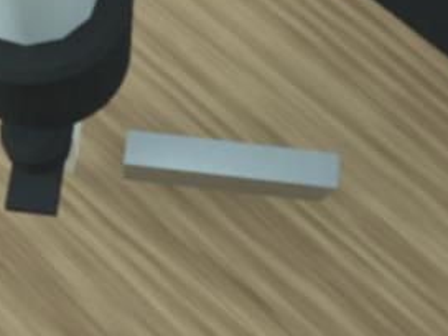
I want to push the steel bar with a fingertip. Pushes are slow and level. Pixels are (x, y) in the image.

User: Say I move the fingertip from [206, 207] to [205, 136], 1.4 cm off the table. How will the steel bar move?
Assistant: It slides, and turns clockwise by about 35° (seen from above).

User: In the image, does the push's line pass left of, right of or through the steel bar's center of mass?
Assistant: Left of it

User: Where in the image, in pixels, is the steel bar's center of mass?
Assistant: [226, 167]

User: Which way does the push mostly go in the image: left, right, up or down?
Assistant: up
